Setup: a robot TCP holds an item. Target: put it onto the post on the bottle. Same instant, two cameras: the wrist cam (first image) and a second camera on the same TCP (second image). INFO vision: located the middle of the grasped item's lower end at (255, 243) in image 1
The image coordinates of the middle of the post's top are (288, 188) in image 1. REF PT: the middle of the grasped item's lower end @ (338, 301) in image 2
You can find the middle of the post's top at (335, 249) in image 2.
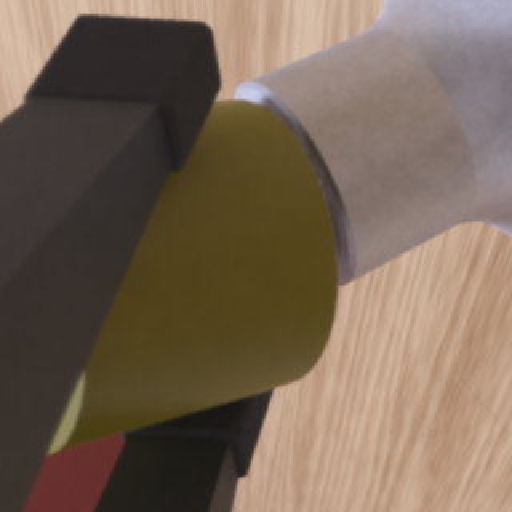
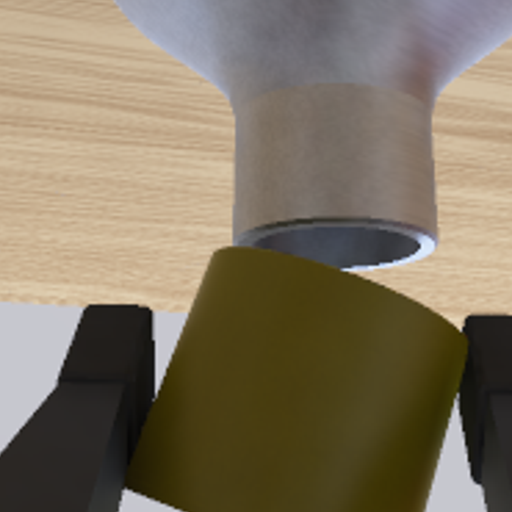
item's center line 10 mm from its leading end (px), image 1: (175, 258)
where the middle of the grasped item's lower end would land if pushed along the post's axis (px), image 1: (314, 213)
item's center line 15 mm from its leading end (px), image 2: (298, 422)
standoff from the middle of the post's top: 8 mm
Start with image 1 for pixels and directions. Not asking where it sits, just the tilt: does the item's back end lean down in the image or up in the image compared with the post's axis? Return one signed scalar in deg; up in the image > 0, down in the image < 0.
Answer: 14
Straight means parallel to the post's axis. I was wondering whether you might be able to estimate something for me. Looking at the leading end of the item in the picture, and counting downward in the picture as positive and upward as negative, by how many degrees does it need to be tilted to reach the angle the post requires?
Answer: -14°
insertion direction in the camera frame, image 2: [-0.01, -0.89, 0.45]
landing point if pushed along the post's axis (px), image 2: (337, 237)
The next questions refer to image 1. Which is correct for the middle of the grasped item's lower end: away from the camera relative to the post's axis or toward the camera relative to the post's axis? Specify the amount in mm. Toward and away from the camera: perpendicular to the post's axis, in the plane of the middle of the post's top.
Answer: 4 mm toward
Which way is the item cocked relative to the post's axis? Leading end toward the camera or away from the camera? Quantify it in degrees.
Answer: 14° away
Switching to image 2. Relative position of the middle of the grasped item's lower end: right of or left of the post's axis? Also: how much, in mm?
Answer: 0 mm
